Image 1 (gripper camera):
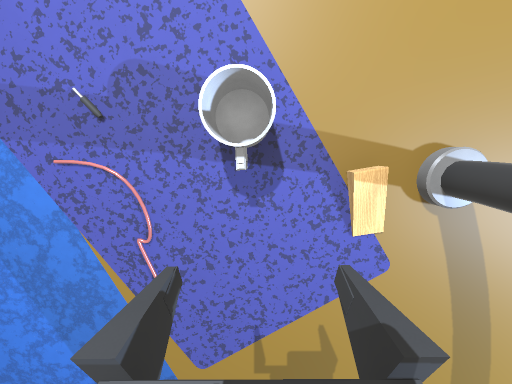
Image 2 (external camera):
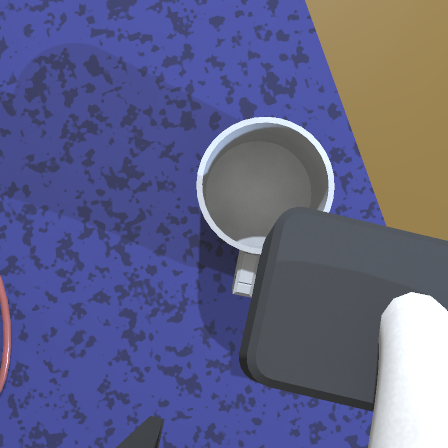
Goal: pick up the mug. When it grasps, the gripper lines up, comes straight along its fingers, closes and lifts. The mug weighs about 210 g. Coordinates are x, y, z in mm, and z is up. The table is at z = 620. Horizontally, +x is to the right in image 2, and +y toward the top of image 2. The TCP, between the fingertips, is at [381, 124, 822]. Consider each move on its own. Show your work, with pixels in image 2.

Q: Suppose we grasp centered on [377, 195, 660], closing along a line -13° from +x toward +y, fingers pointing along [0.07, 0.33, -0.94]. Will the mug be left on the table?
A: Open fingertips: [180, 249] and [314, 279]
Their height above the table: 40 mm
Way in: clear.
The fingers overlap it by 29 mm from their tips.
Width at the pads: 11 mm
Once gripped, the pads press on it head-on.
Weight: about 210 g
Center of mass: [259, 199]
The pads can hold that.
Answer: No

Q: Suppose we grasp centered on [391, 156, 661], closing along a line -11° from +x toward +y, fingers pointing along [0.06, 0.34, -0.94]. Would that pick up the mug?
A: Open fingertips: [201, 310] and [336, 335]
Their height above the table: 41 mm
Way in: clear.
Between the pads: nothing. They close 10 mm to the side of it.
Answer: No
